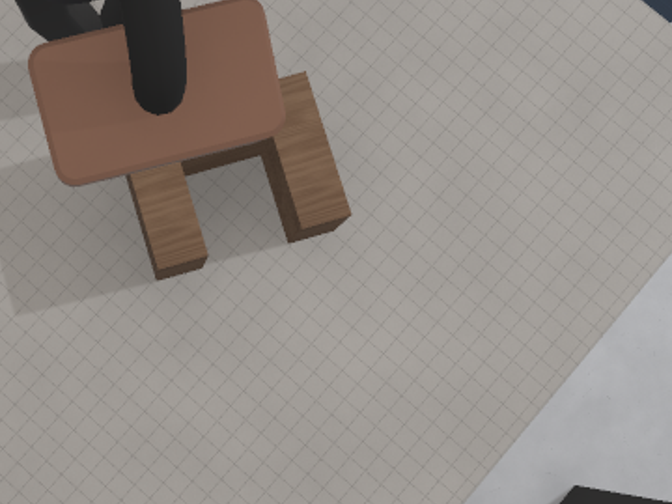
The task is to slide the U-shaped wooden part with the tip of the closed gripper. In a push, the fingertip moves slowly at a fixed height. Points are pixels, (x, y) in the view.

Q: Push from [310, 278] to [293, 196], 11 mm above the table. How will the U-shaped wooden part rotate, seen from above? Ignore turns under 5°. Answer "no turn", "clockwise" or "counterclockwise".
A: counterclockwise

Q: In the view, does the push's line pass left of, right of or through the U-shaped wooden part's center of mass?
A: Right of it

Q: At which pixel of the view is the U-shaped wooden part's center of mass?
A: [225, 168]
